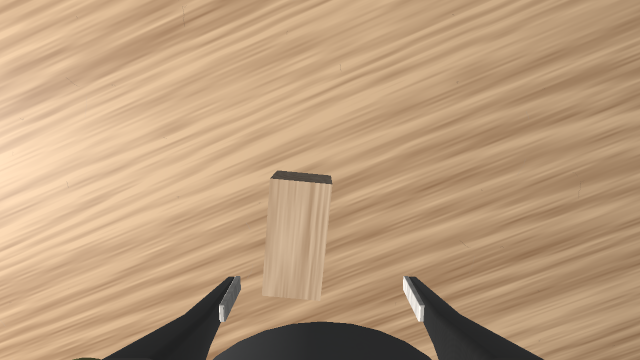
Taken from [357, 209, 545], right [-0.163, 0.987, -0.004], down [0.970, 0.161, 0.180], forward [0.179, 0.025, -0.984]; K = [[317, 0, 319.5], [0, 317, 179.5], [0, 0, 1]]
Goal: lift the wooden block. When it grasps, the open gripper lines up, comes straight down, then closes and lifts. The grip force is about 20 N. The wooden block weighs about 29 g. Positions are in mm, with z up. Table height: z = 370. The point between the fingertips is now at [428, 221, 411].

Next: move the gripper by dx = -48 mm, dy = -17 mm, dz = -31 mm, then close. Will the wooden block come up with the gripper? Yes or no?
No
